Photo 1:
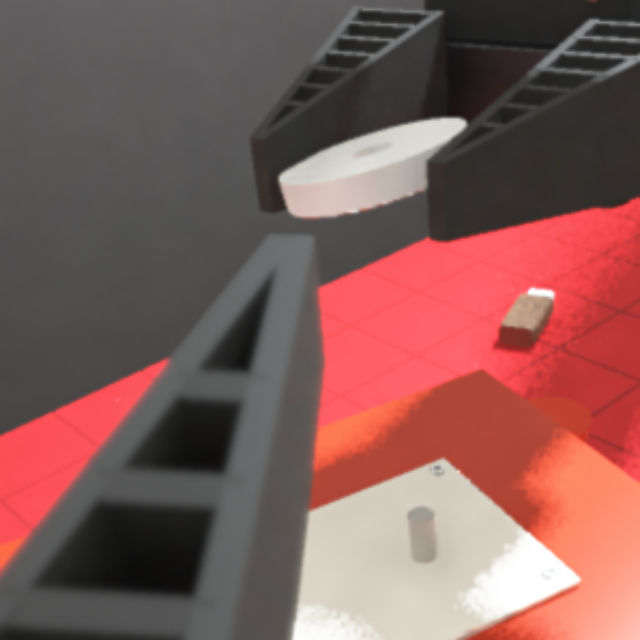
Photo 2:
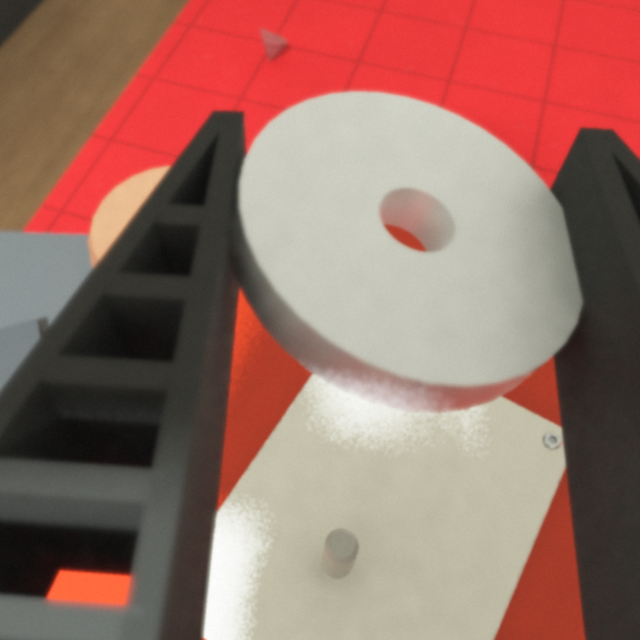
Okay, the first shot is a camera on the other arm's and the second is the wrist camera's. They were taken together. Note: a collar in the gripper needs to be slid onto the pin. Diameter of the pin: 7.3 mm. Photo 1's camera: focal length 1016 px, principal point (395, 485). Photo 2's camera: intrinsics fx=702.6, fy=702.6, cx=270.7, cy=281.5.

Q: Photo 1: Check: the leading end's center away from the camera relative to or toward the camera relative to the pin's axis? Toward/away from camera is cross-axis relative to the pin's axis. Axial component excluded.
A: toward
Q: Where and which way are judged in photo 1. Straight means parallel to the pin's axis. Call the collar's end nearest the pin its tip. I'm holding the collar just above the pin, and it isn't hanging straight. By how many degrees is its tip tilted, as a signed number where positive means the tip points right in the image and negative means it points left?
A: 11°
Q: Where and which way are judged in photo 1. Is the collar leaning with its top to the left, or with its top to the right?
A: Top to the left
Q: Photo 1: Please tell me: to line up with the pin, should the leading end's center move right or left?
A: right
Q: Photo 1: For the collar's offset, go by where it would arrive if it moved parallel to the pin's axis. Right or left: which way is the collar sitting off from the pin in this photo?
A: left
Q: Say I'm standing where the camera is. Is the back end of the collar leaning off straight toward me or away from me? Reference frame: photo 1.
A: Away
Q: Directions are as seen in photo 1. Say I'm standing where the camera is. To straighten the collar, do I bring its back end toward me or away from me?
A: Toward
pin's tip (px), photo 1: (421, 512)
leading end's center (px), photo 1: (380, 182)
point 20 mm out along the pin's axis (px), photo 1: (416, 449)
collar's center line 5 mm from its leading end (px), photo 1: (373, 158)
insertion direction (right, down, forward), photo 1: [0.08, 0.80, 0.60]
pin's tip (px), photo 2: (342, 544)
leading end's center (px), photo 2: (394, 254)
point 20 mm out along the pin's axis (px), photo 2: (350, 515)
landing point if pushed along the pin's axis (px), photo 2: (335, 509)
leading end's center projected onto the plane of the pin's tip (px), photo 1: (411, 530)
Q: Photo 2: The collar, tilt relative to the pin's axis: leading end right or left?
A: left
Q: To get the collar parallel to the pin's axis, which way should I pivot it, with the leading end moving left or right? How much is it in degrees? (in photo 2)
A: 14 degrees right
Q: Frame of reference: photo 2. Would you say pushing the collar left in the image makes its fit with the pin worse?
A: Yes
